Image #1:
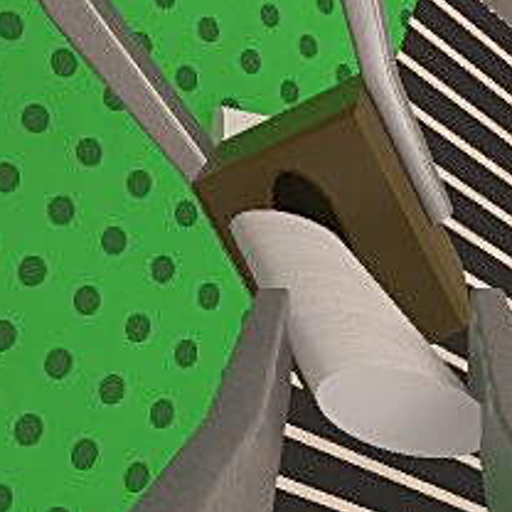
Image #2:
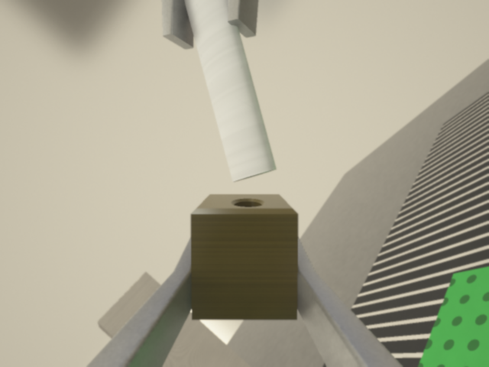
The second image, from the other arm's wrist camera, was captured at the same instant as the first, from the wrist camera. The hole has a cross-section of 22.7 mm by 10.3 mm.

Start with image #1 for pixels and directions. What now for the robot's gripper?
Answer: Tilt the gripped object's tail end 14.4° left and 6.6° away from the camera, pivoting on its tip. Twist it 41.5° clockwise, as seen from its tail end. Shift the gripped object 3 mm right. Then push it straight in.
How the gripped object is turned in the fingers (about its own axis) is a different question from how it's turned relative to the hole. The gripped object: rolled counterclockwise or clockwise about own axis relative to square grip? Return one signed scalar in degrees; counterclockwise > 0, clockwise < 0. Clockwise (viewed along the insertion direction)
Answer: -21.5
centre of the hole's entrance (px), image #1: [310, 229]
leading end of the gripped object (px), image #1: [289, 241]
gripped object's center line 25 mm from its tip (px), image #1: [319, 284]
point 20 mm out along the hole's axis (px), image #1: [300, 266]
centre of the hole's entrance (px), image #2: [247, 202]
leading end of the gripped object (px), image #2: [253, 175]
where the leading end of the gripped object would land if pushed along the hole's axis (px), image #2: [253, 203]
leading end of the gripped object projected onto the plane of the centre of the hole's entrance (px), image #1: [294, 224]
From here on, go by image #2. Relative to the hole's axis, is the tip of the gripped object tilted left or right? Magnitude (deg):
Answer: right, 15.1°
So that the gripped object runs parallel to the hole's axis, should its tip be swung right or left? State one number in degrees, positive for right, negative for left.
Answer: -15.1
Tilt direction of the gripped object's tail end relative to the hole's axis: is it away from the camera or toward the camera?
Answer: away
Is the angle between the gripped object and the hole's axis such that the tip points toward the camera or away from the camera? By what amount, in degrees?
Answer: toward, 4.9°
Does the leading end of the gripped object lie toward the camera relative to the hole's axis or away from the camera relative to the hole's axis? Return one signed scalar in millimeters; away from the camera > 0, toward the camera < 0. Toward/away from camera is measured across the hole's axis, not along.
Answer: -2
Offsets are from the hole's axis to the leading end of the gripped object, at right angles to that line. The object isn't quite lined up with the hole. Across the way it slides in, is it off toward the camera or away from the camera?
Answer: toward
